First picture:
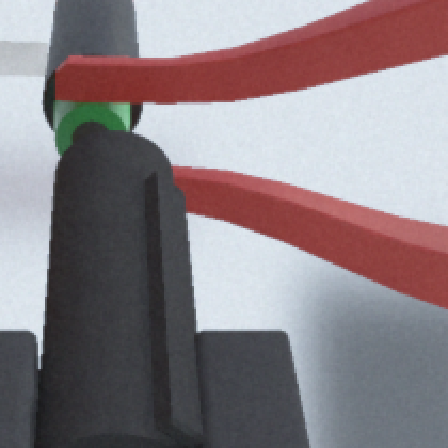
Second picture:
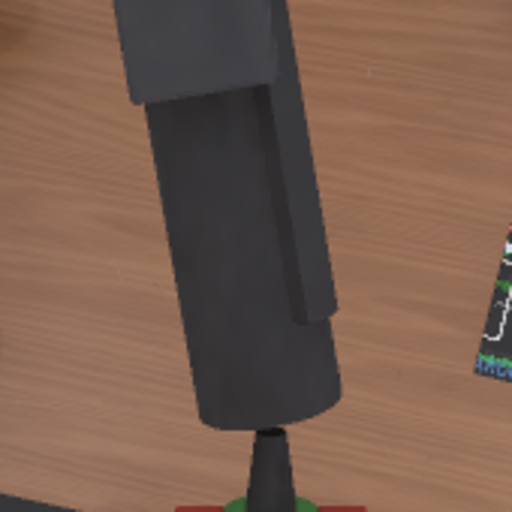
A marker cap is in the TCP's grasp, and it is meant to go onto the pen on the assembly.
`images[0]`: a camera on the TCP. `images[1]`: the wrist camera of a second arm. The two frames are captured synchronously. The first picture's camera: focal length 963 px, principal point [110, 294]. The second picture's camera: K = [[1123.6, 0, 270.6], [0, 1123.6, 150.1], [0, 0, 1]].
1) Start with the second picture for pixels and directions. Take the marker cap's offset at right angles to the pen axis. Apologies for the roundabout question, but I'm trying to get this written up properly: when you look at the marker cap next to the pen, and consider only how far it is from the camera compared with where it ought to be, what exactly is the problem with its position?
It's too close to the camera
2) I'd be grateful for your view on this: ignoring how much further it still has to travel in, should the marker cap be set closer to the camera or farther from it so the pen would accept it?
farther
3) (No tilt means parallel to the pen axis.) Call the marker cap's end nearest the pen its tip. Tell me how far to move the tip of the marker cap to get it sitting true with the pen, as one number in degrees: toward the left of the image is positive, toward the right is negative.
10°
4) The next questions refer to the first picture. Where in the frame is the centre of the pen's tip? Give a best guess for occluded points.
[91, 167]
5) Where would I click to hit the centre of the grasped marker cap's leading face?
[113, 179]
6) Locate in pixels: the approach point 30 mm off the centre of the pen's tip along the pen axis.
[88, 267]
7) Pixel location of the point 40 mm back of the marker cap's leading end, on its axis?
[114, 374]
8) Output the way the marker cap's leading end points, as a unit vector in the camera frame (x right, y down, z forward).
[0.00, -0.67, 0.74]
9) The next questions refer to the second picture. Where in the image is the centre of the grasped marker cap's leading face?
[271, 406]
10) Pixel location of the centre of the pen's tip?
[271, 431]
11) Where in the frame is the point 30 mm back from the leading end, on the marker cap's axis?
[230, 169]
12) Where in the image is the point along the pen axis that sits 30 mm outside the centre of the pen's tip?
[271, 198]
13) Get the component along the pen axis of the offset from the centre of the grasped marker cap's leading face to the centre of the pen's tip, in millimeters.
4.4 mm
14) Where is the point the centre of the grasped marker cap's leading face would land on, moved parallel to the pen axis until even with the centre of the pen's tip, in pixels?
[271, 440]
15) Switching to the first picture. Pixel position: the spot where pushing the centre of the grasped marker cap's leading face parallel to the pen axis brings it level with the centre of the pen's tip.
[113, 167]
